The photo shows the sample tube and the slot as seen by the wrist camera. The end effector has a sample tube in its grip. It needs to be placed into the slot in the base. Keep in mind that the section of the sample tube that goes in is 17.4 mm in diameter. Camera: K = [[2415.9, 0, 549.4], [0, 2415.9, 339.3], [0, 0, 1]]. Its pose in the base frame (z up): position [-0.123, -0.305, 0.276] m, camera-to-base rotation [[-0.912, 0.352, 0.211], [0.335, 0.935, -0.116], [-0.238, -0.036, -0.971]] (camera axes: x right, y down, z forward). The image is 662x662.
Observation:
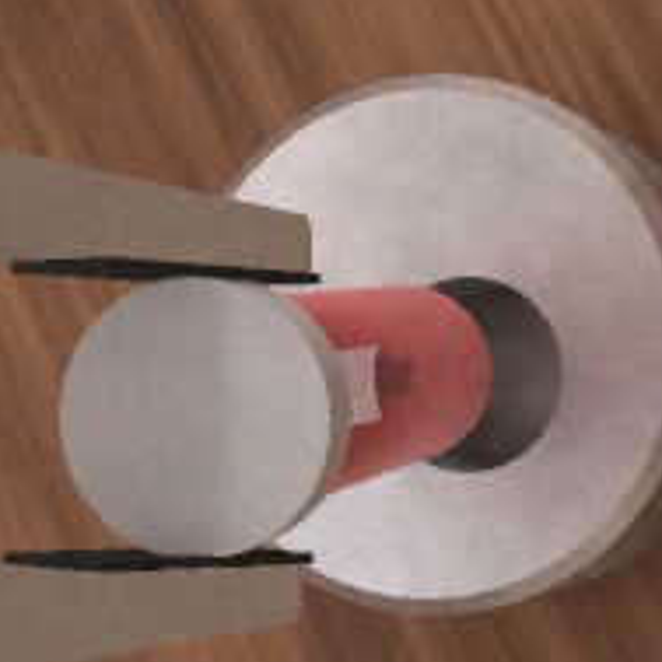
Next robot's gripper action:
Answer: Swing the sample tube's rear end 4° toward the top of the picture and 3° further from the camera, pivoting on its tip. Shift the sample tube 1.3 mm nearer to the camera. Then guide it straight in.

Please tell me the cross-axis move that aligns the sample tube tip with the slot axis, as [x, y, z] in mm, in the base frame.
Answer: [-1.3, 0.4, 0.0]

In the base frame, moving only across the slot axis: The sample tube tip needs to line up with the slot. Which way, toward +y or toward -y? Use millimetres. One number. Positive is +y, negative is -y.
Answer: 0.4

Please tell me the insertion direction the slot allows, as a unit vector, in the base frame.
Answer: [0.00, 0.00, -1.00]

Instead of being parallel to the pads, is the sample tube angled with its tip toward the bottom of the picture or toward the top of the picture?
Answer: up

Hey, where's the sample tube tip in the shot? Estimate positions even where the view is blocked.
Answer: (408, 372)

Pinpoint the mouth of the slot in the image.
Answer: (467, 374)

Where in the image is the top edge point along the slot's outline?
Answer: (475, 277)

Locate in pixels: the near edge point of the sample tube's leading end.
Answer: (485, 377)

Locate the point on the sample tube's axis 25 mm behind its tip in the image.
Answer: (339, 387)

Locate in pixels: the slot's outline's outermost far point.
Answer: (374, 367)

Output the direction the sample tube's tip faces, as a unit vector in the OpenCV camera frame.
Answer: [0.19, -0.04, 0.98]

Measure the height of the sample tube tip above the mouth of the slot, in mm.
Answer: 17.0

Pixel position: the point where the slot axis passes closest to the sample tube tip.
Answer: (421, 370)

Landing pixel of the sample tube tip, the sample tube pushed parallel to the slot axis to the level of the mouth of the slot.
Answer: (455, 375)
